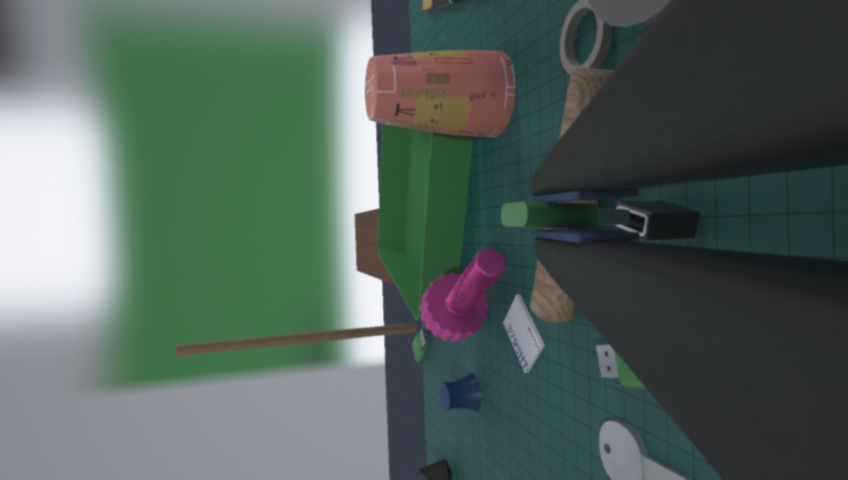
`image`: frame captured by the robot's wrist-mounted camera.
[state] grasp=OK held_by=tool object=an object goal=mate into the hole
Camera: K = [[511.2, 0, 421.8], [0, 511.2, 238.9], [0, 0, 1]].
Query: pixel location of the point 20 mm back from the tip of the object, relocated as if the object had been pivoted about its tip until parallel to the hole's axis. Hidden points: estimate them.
[558, 219]
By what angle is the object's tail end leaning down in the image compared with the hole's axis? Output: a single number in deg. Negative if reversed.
-3
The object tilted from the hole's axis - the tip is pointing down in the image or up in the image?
Down
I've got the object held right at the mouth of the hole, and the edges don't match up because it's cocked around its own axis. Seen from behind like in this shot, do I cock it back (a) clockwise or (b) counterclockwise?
a
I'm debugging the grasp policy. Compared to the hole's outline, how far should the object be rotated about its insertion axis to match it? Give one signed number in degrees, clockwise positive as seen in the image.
15°
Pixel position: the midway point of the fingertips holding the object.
[554, 215]
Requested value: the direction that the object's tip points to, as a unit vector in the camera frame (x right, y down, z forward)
[0.97, 0.01, 0.24]
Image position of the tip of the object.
[617, 217]
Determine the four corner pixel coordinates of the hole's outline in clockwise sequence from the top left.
[618, 207], [645, 217], [643, 233], [616, 223]
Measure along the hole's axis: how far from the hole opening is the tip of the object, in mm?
7.0 mm
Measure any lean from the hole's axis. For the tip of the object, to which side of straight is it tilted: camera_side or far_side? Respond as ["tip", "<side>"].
["tip", "camera_side"]
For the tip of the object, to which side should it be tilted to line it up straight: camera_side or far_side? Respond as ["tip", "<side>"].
["tip", "far_side"]
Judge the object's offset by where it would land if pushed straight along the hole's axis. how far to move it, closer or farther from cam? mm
farther, 2.9 mm
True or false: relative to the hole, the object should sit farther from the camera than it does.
True
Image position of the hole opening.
[630, 220]
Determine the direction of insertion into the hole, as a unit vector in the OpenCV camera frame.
[0.95, -0.04, 0.30]
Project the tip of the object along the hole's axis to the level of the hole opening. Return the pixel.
[636, 216]
